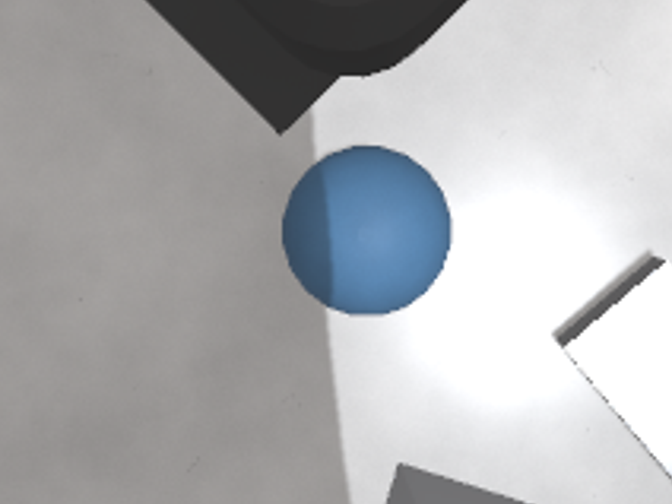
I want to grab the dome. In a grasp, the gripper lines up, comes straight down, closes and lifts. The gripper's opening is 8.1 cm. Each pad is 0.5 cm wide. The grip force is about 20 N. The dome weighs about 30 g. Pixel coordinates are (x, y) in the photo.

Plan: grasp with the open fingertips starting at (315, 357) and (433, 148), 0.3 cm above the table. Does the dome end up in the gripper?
Yes
